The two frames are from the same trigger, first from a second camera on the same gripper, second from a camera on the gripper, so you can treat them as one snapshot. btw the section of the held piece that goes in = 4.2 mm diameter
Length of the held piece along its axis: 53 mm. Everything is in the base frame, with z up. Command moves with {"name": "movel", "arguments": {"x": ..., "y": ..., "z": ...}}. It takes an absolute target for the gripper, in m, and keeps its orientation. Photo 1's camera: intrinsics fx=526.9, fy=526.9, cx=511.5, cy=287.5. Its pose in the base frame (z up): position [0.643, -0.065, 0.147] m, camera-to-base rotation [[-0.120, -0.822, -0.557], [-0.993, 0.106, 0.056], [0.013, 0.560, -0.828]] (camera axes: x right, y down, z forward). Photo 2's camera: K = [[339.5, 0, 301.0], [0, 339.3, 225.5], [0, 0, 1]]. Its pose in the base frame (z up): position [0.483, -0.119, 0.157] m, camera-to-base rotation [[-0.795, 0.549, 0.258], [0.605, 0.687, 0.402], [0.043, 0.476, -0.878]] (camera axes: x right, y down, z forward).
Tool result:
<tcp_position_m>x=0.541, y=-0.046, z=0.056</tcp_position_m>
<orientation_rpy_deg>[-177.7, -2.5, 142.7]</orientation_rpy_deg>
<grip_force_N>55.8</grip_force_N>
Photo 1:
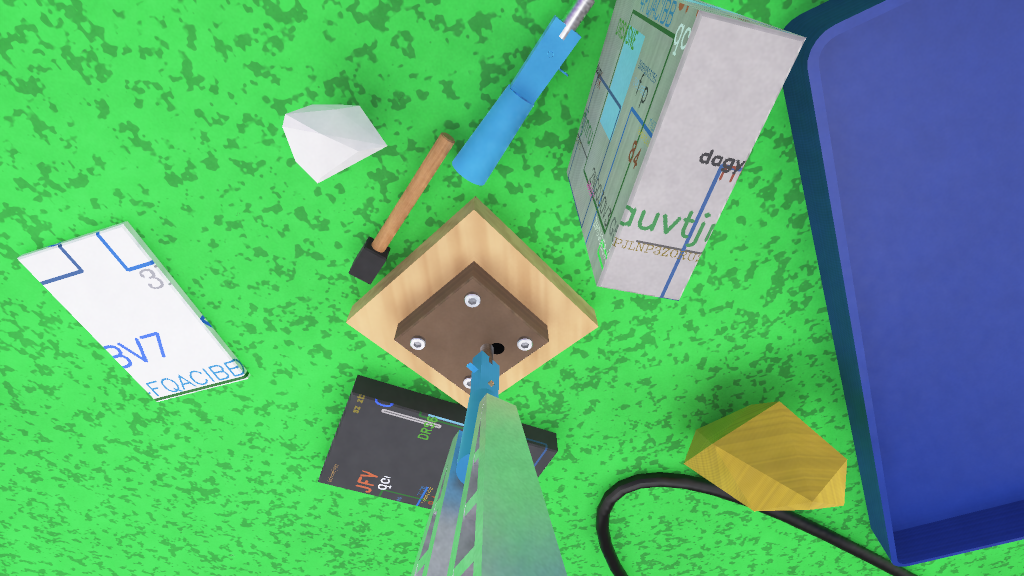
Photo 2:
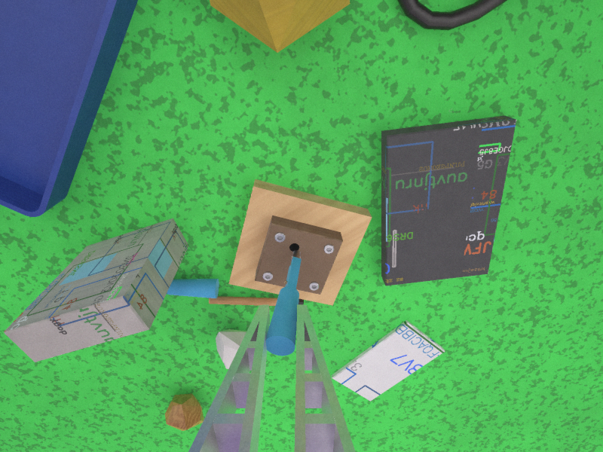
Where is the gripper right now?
x=0.541, y=-0.046, z=0.056

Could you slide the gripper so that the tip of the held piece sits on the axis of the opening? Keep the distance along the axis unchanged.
{"name": "movel", "arguments": {"x": 0.540, "y": -0.049, "z": 0.056}}
